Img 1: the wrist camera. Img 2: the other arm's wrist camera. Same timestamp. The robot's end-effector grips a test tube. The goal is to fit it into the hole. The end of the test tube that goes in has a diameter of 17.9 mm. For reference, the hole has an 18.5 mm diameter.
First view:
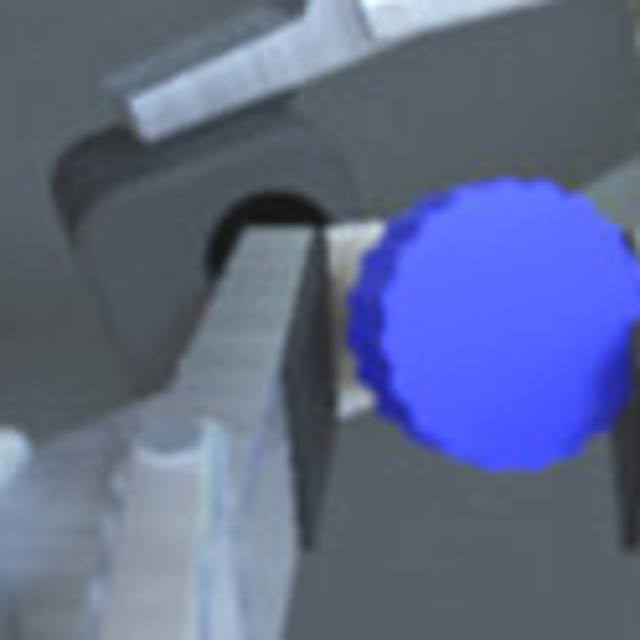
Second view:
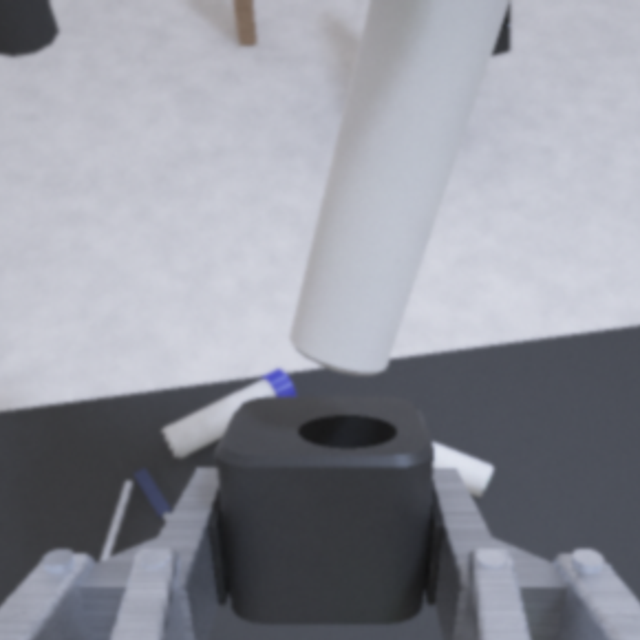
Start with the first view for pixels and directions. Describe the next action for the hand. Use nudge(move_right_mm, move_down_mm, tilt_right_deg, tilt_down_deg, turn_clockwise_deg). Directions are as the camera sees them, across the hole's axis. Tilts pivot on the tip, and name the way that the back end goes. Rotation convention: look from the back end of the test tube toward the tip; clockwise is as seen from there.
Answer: nudge(0.5, -2.2, 0, 17, 0)
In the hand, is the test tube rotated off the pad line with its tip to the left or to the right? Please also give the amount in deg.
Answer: 21 degrees left
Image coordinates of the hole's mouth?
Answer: (273, 257)
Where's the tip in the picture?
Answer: (296, 304)
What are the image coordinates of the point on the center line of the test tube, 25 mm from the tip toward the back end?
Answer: (350, 310)
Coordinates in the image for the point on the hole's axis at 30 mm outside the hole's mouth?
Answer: (335, 330)
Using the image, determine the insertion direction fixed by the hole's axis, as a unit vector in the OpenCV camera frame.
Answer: [-0.36, -0.33, 0.87]
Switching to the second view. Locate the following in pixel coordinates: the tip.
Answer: (337, 355)
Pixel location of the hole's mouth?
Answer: (347, 430)
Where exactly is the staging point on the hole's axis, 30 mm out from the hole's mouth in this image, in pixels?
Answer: (348, 254)
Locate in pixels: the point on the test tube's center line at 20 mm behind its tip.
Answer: (371, 236)
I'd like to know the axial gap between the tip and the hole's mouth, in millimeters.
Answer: 13.5
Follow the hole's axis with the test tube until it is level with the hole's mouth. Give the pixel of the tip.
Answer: (337, 428)
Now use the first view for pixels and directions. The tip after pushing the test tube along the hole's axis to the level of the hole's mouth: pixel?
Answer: (270, 273)
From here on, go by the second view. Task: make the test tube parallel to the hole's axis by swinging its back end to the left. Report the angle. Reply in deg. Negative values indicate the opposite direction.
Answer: 16
